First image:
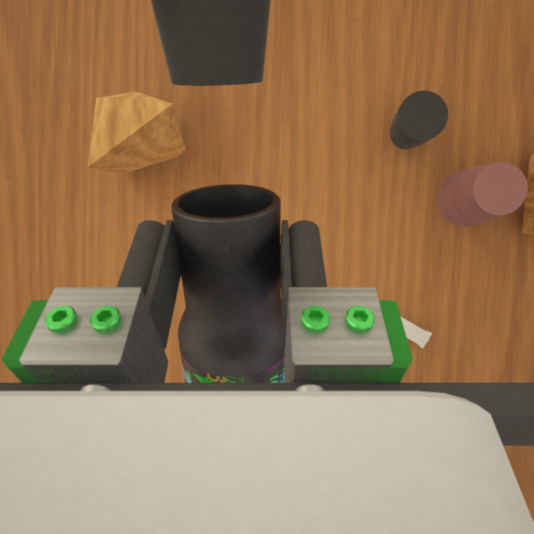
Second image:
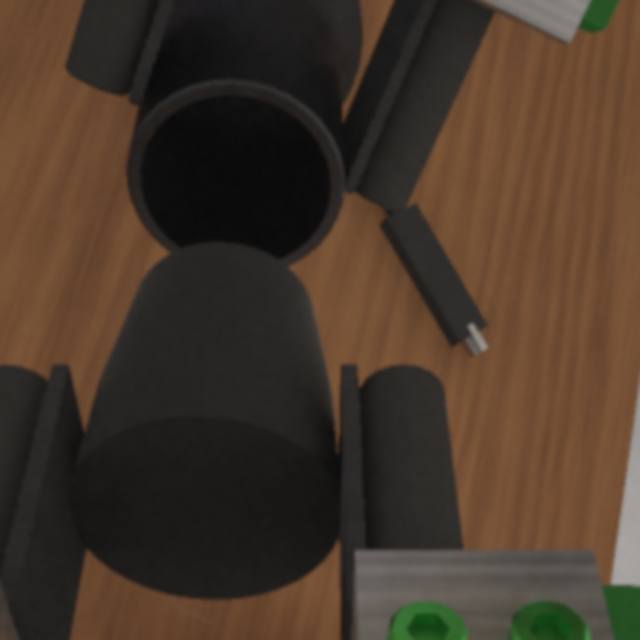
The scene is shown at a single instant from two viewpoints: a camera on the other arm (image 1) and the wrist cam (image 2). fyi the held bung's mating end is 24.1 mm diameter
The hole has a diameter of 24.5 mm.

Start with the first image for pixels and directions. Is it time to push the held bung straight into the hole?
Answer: Yes. It's lined up and straight, so guide it straight in.
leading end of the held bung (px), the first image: (217, 82)
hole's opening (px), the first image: (226, 199)
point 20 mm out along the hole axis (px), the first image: (220, 117)
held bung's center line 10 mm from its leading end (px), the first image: (213, 29)
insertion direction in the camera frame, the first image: [0.02, 0.87, 0.49]
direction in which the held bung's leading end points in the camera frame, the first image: [0.02, 0.87, 0.49]
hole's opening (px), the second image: (236, 186)
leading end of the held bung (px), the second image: (224, 319)
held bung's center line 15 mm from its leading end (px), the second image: (216, 410)
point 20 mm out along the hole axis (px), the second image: (227, 279)
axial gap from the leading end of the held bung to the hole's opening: 27.5 mm
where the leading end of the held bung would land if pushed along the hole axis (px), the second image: (236, 186)
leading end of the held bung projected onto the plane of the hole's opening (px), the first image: (226, 199)

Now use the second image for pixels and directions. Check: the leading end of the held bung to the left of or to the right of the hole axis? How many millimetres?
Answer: 0.0 mm
